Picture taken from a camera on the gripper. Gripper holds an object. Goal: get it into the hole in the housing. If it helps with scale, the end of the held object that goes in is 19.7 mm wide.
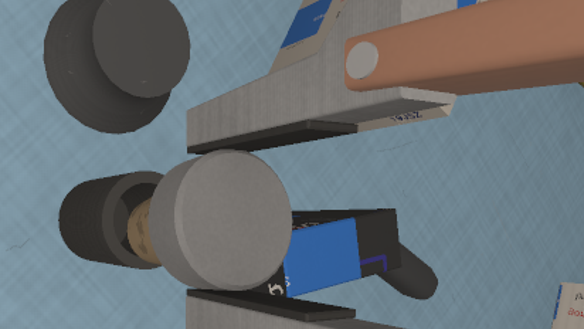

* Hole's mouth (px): x=147, y=220
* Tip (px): x=156, y=231
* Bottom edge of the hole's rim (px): x=146, y=257
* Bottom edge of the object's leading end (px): x=157, y=263
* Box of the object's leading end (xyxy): [127, 199, 184, 263]
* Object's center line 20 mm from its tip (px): x=201, y=224
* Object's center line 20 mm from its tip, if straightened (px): x=201, y=232
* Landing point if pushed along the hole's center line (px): x=128, y=230
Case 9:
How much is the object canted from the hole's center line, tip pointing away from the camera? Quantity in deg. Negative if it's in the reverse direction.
0
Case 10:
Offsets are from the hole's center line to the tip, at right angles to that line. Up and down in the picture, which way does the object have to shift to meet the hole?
Up
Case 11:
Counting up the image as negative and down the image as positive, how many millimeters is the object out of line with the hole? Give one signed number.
+2.8 mm
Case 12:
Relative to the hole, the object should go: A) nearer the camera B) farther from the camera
B
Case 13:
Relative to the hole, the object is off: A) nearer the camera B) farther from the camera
A
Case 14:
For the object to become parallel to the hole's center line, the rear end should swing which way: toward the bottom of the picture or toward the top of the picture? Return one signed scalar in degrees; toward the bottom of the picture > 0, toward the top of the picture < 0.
5
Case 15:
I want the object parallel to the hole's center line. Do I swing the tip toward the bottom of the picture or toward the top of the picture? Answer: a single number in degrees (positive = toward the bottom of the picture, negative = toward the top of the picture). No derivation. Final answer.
-5
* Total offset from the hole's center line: 6.3 mm
